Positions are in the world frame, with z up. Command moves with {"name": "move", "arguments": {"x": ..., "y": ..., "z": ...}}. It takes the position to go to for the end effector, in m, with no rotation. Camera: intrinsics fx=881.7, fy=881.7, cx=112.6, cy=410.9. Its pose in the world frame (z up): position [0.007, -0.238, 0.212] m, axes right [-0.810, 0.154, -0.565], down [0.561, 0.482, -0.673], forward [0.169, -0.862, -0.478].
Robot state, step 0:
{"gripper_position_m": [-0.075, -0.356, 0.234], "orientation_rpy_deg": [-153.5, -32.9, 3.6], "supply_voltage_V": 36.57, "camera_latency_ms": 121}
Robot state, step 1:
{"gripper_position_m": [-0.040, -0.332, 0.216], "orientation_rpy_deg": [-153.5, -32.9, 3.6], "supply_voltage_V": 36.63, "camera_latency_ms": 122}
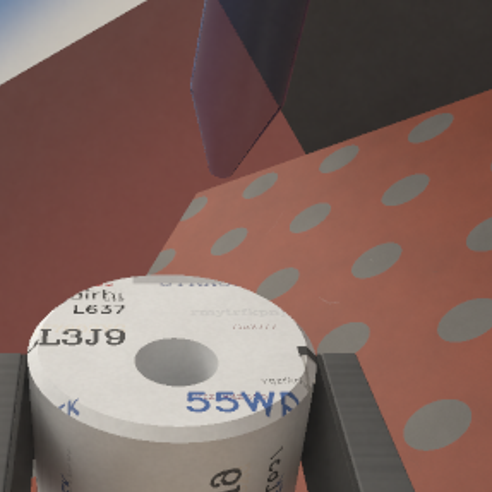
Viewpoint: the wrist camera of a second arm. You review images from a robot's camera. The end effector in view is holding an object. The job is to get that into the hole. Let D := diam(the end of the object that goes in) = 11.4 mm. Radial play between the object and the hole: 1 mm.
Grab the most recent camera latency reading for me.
122 ms
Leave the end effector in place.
{"name": "move", "arguments": {"x": -0.040, "y": -0.332, "z": 0.216}}
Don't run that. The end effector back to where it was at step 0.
{"name": "move", "arguments": {"x": -0.075, "y": -0.356, "z": 0.234}}
